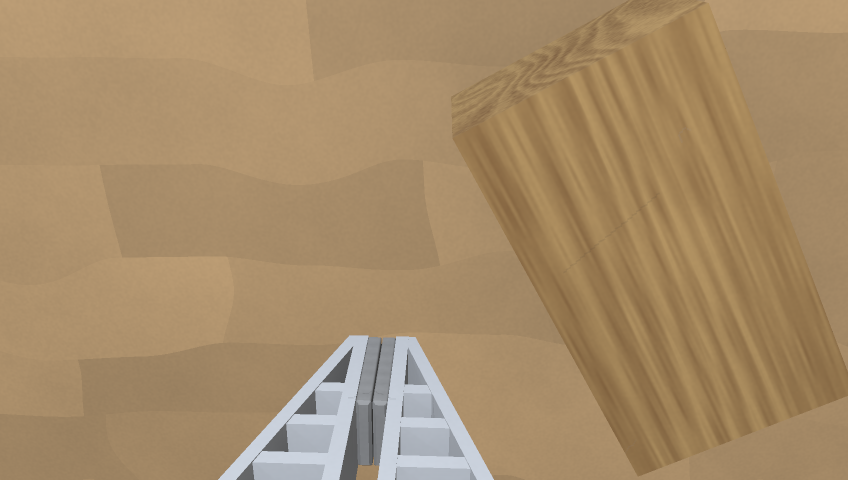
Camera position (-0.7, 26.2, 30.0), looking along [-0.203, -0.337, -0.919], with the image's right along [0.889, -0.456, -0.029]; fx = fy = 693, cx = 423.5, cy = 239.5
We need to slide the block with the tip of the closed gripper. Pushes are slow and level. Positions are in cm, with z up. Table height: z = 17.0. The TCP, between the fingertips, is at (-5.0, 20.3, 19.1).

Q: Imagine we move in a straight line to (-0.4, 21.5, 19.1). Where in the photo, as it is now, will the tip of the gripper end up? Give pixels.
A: (591, 210)

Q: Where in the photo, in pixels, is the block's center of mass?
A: (643, 237)

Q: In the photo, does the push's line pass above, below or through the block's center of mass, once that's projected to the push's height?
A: Above it

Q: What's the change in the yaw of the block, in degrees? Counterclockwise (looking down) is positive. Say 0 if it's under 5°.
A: -29

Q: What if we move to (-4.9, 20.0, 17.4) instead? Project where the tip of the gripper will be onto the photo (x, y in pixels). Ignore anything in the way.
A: (400, 329)
